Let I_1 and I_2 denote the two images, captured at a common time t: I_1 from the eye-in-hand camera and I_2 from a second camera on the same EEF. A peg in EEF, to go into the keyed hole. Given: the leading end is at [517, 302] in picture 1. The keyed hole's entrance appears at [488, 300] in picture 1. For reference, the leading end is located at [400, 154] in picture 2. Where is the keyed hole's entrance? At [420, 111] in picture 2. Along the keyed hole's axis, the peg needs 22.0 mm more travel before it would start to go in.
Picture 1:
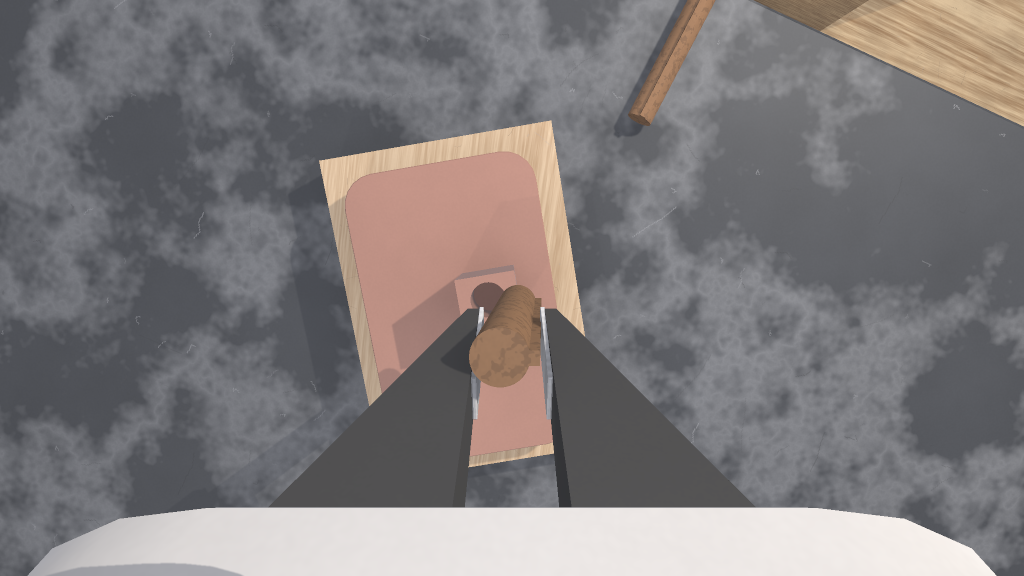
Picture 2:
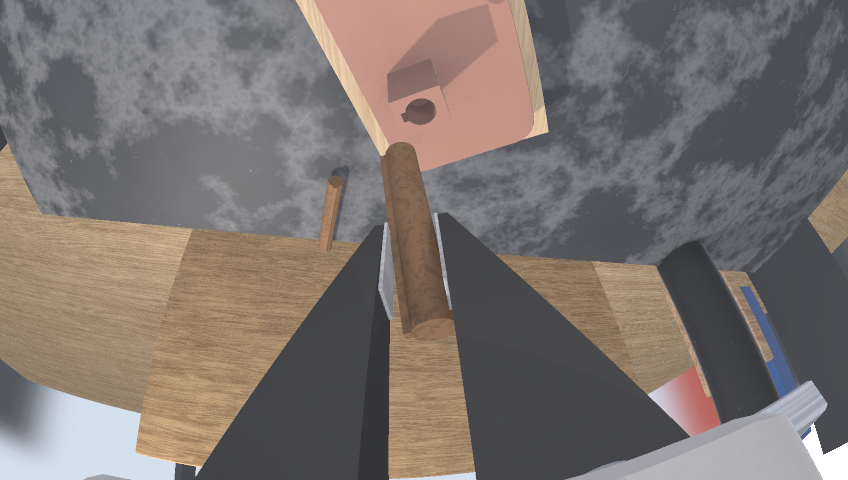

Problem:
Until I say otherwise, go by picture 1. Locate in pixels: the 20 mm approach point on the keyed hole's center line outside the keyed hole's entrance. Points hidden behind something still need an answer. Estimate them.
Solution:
[485, 309]

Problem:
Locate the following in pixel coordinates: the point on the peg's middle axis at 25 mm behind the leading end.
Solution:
[513, 317]

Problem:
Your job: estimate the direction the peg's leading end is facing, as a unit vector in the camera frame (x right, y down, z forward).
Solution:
[0.06, -0.11, 0.99]

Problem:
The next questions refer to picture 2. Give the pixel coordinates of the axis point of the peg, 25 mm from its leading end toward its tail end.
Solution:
[409, 203]

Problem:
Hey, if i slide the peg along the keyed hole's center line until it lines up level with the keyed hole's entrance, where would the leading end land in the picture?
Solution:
[397, 121]

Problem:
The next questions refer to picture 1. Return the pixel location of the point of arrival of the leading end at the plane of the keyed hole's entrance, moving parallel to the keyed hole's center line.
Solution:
[517, 293]

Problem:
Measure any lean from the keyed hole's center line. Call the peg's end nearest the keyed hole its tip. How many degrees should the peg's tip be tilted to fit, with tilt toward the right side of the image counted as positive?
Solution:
-3.3°

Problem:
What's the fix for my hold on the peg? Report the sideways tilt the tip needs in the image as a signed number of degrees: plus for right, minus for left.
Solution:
-3.3°

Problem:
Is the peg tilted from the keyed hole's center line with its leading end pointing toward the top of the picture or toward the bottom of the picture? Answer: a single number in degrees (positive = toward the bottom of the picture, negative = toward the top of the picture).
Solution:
-0.2

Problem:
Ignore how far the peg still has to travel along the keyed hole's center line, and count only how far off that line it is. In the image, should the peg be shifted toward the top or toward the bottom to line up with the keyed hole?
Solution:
Toward the bottom

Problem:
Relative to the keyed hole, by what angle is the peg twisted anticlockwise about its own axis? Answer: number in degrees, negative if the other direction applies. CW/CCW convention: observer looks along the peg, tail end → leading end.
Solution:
-9.6

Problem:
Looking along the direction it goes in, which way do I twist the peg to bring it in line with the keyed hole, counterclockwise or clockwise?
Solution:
Twist it 9.6° counterclockwise.

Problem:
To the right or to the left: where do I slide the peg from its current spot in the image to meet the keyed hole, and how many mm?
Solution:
To the left, 9.5 mm

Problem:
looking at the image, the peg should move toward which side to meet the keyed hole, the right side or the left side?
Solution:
the left side

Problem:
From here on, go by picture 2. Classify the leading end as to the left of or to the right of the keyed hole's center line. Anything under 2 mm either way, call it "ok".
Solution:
left
